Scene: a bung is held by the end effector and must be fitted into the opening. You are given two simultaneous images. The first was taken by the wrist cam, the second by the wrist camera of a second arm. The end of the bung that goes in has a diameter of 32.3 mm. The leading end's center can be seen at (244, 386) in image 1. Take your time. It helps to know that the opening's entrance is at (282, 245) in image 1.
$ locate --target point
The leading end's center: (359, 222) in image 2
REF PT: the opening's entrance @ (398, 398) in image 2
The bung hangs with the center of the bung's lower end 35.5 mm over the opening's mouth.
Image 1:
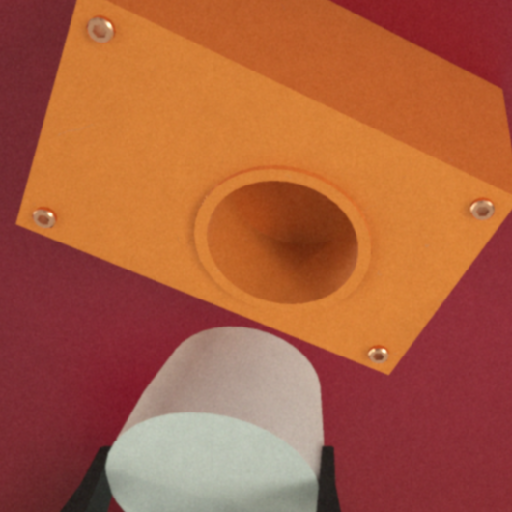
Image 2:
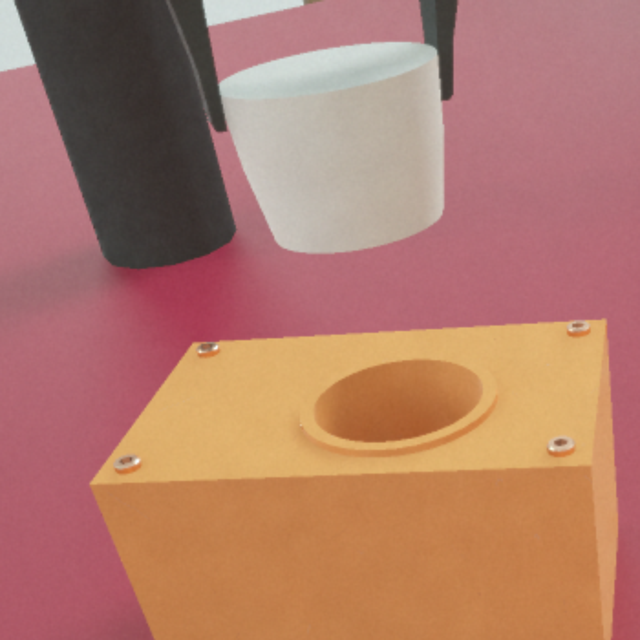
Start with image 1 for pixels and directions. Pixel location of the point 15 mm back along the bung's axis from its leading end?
(225, 449)

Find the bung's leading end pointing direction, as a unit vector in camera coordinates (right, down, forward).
[0.07, -0.56, 0.83]

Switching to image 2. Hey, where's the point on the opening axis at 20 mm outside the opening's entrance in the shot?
(378, 297)

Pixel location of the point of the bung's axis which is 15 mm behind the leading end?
(338, 125)

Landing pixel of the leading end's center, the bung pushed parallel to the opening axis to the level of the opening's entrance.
(397, 414)

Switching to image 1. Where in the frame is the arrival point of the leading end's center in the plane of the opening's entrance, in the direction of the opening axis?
(276, 267)

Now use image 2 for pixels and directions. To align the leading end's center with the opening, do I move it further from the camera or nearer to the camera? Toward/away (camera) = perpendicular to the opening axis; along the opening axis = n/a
Further

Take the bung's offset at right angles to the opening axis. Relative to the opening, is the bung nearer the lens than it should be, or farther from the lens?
Nearer

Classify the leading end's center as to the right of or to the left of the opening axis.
Left

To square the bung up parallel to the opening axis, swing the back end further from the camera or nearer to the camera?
Nearer
